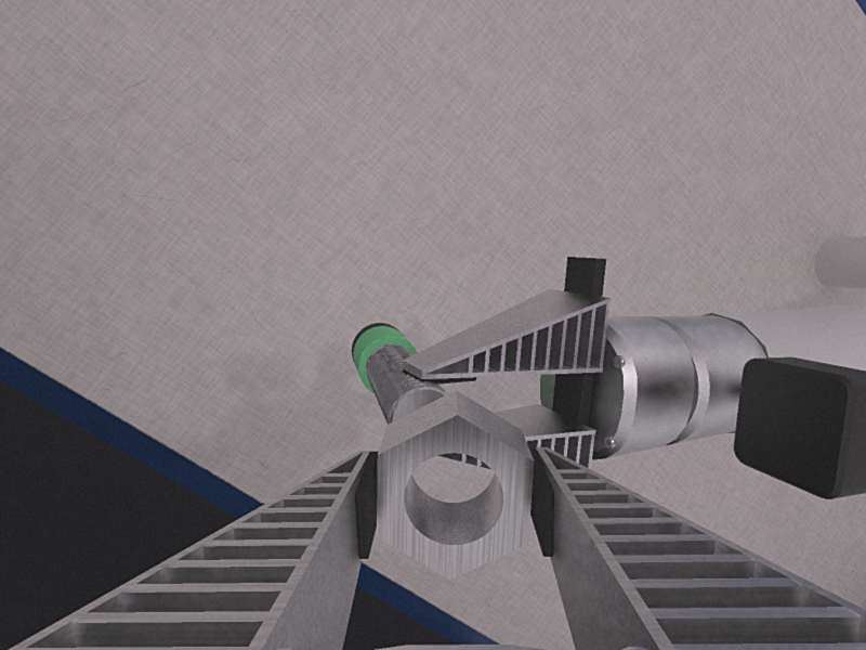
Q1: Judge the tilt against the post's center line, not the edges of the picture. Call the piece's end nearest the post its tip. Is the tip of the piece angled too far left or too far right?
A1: Too far right

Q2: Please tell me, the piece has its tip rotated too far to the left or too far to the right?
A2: Too far to the right.

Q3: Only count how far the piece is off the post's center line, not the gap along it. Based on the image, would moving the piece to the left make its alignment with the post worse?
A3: No

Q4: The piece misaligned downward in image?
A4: Yes
